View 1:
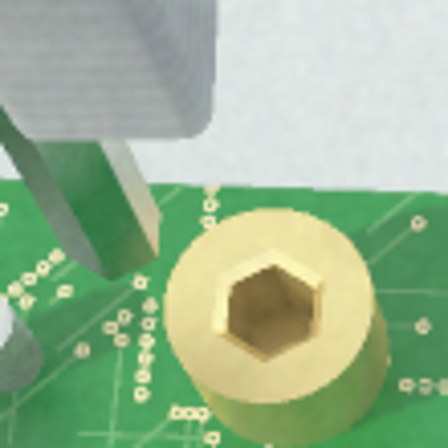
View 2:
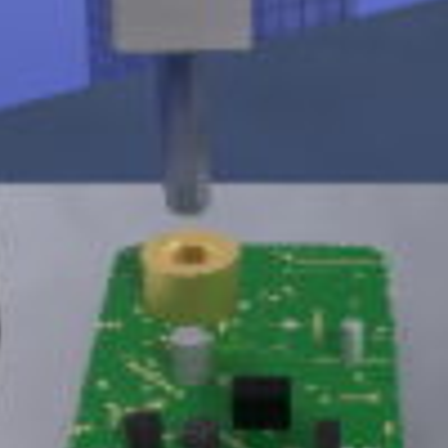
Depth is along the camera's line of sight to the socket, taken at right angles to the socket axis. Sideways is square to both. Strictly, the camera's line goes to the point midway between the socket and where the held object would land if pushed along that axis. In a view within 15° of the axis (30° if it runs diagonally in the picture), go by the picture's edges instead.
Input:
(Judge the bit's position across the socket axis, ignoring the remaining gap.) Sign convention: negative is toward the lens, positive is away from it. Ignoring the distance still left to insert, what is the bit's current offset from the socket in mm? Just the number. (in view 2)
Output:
-8.3
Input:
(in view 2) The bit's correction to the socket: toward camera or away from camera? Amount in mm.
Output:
Away from camera, 8.3 mm.
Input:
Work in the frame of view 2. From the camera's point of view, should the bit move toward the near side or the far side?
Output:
Toward the far side.
